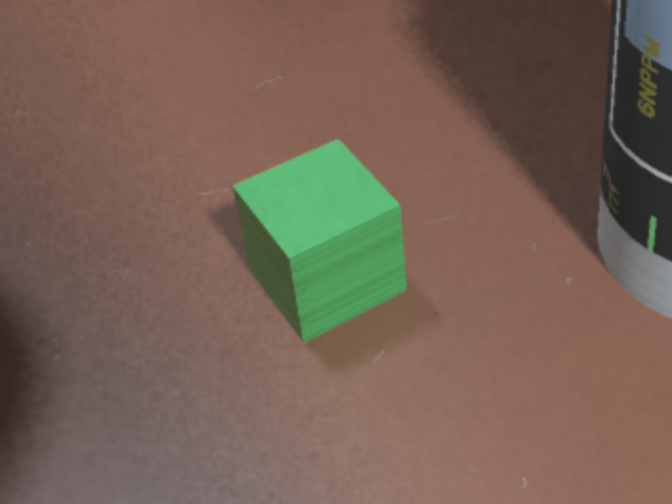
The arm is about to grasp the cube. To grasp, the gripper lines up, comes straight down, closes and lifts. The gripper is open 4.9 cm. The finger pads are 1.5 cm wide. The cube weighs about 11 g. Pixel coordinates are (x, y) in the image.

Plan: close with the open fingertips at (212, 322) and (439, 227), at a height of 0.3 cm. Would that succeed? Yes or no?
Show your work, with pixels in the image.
Way in: clear.
The fingers overlap it by 2.0 cm from their tips.
Width at the pads: 2.3 cm
Once gripped, the pads press on it head-on.
Weight: about 11 g
Center of mass: (321, 238), 0.2 cm horizontally from the middle of where it's gripped
The pads can hold that.
Answer: Yes
